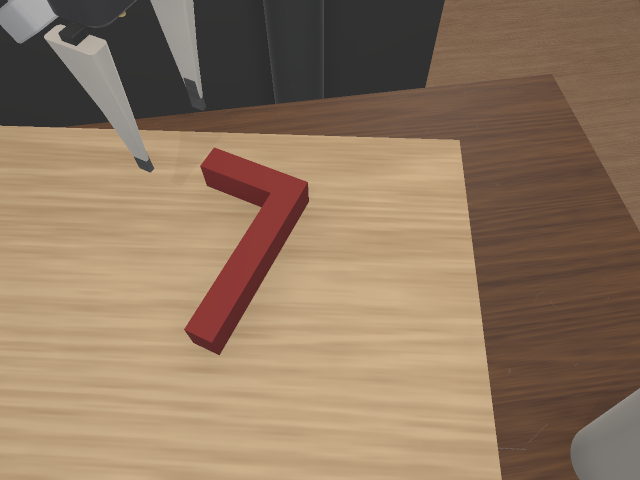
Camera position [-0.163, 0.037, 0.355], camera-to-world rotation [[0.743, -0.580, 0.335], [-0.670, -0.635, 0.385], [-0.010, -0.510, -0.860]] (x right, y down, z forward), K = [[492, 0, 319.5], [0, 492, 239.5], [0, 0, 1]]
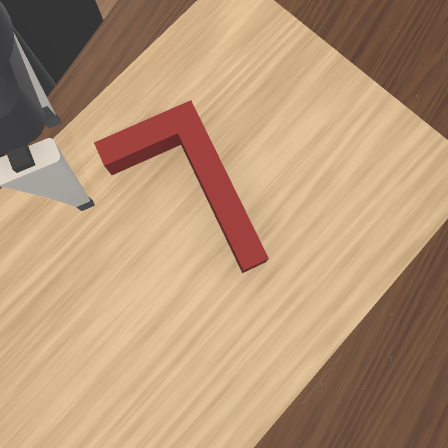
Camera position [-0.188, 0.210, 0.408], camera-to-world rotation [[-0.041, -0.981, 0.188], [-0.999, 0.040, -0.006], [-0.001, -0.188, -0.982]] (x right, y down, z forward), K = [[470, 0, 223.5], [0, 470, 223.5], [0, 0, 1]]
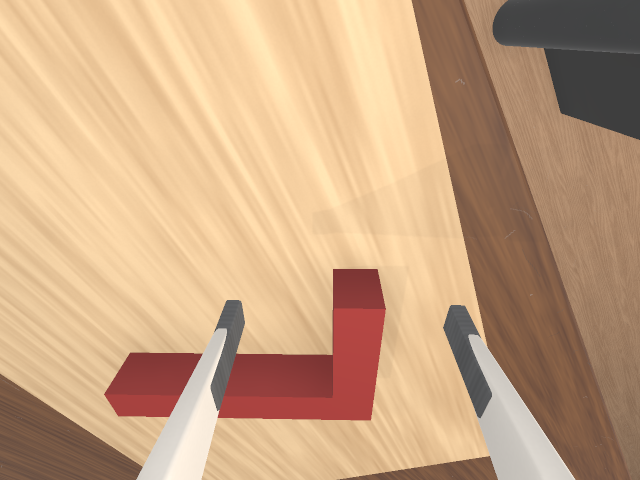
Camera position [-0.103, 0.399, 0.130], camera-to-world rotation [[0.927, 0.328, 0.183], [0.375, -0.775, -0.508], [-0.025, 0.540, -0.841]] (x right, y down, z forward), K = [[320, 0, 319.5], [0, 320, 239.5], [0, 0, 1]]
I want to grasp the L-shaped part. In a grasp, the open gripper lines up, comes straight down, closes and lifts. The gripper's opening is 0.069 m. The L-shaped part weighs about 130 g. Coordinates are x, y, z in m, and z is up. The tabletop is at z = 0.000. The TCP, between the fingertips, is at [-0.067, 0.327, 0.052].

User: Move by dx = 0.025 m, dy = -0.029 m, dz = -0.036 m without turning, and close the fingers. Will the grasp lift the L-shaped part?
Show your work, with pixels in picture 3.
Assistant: Open fingertips: [294, 313] and [433, 316]
Their height above the table: 0.016 m
Way in: clear.
The fingers overlap it by 0.012 m from their tips.
Width at the pads: 0.022 m
Once gripped, the pads press on it head-on.
Weight: about 130 g
Center of mass: [276, 371], 0.068 m horizontally from the middle of where it's gripped
The pads can hold that.
Answer: Yes.
